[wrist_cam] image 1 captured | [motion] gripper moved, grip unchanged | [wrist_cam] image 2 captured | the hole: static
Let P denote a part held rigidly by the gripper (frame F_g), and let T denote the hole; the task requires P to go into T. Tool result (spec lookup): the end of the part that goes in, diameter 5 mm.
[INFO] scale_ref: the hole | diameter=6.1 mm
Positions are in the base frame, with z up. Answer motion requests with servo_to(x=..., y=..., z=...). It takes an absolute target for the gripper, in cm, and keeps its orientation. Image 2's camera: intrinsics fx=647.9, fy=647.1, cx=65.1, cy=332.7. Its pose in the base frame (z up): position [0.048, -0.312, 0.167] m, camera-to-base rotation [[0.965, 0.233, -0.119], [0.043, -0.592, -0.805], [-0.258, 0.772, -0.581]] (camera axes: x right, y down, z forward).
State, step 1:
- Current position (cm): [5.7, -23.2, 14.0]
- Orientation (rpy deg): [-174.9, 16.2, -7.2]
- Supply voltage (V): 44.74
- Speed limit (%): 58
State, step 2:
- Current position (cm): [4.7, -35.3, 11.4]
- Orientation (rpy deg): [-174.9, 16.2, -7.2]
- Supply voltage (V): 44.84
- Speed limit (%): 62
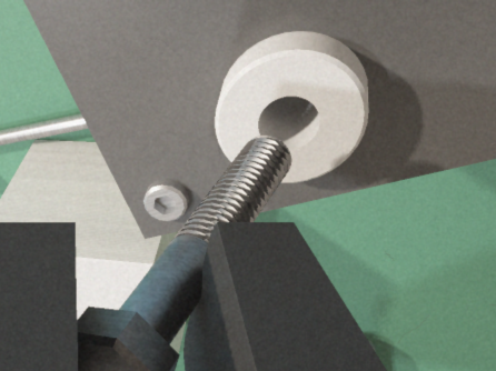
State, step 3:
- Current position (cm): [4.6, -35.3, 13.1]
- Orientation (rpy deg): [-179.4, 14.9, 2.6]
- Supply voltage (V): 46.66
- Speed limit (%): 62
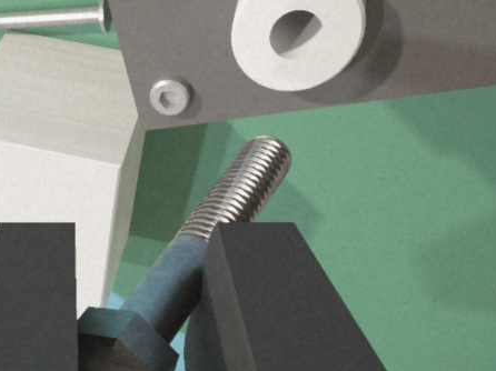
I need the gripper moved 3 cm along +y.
servo_to(x=4.6, y=-32.3, z=13.1)
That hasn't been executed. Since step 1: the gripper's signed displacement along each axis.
[-1.1, -12.1, -0.9]
